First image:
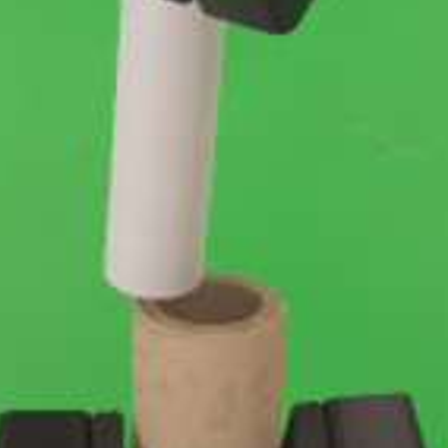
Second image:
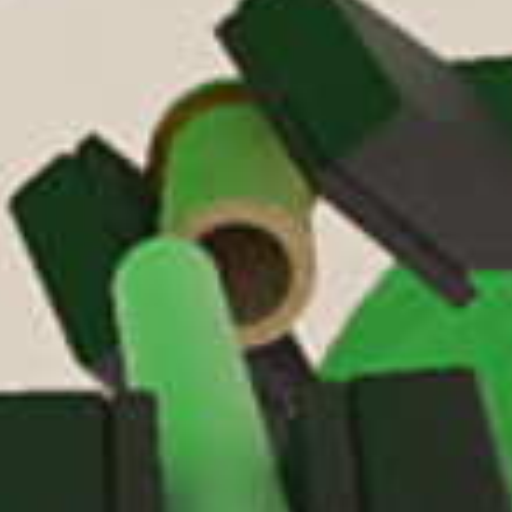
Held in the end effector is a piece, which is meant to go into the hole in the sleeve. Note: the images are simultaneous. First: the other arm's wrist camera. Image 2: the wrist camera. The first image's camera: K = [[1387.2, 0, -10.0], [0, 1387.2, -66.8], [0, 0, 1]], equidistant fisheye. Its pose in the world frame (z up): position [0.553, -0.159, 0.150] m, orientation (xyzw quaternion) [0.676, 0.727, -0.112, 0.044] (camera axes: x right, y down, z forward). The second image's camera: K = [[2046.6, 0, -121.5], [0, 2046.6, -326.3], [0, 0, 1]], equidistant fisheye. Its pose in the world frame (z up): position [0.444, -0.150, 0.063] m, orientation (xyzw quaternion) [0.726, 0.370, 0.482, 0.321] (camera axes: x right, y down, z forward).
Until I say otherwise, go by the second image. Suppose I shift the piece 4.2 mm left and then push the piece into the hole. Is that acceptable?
No. That move goes the wrong way. Tilt the piece's tail end 7° left, pivoting on its leading end. Shift the piece 4.2 mm right. Then guide it straight in.
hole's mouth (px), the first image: (209, 301)
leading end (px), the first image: (153, 273)
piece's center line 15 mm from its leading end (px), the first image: (170, 56)
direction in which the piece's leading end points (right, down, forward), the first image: [-0.02, 0.96, 0.28]
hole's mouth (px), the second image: (236, 274)
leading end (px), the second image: (166, 285)
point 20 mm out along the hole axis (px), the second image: (238, 403)
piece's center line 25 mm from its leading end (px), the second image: (209, 473)
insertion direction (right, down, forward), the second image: [0.16, -0.04, 0.99]
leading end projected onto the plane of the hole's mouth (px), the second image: (166, 280)
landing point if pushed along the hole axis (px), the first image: (152, 286)
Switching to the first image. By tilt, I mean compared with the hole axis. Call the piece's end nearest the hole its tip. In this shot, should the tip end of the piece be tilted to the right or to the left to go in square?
It should be tilted to the right.
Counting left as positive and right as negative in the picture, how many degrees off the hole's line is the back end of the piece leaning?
-4°
